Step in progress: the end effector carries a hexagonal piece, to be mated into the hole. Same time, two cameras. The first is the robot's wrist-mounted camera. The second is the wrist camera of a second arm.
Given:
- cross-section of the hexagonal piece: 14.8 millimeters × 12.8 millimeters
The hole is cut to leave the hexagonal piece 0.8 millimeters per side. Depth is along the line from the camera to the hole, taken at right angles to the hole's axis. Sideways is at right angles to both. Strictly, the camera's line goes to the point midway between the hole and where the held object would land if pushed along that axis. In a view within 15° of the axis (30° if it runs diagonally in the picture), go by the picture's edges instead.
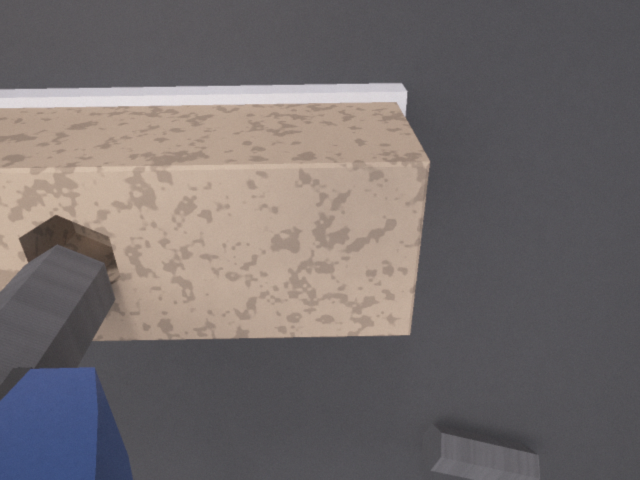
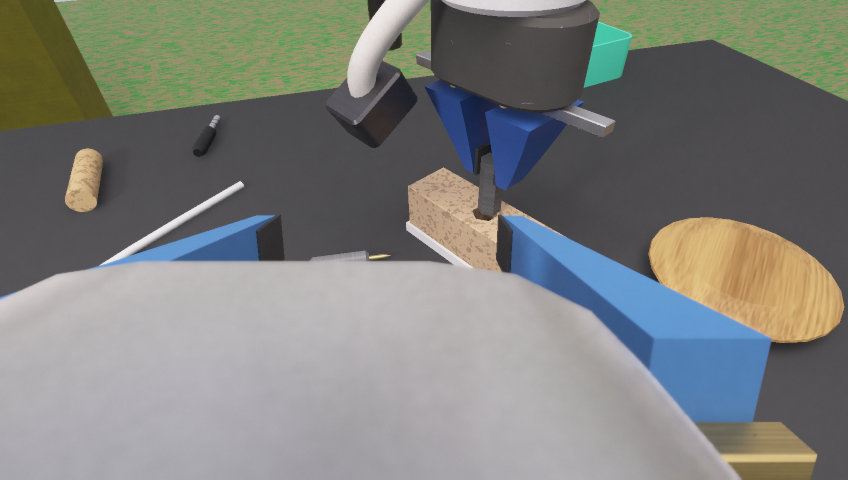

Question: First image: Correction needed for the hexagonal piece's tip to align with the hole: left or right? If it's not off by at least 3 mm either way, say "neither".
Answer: neither

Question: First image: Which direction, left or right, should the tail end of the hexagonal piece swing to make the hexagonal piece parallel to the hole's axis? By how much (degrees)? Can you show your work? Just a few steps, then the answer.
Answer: Tip at (71, 282)
10 mm back along its center line: (41, 323)
If it were straight, that would be at (41, 323)
The difference has a component of 0.0 px left
At about 7.36 px/mm, that's 0.0 / 7.36 = 0.0 mm
Its tail end leans asin(0.0 / 10) = 0° that way
=> 0 deg

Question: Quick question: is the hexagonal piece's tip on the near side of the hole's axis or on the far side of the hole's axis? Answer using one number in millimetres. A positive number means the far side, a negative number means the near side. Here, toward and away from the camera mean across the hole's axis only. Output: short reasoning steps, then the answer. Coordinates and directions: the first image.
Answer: The first image: tip at (71, 282), hole at (71, 259)
The second image: tip at (489, 208), hole at (484, 213)
Let g be the gap along the axis, d the offset away from the first image's camera, and s the offset to the right in the first image
s ≈ 2.2 mm
In the first image it looks 3.1 mm out along the axis: 0.67 g + 0.74 d - 0.01 s = 3.1
In the second image it looks 2.4 mm across the axis (right is positive): 0.99 d - 0.14 s = 2.4
Solving: g = 1.6 mm, d = 2.7 mm
=> 2.7
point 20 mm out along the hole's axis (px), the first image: (3, 346)
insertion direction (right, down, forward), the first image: [-0.01, -0.52, 0.85]
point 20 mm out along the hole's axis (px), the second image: (487, 187)
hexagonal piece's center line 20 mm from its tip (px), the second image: (491, 182)
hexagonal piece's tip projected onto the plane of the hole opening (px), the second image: (488, 210)
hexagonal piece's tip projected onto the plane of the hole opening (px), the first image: (75, 276)
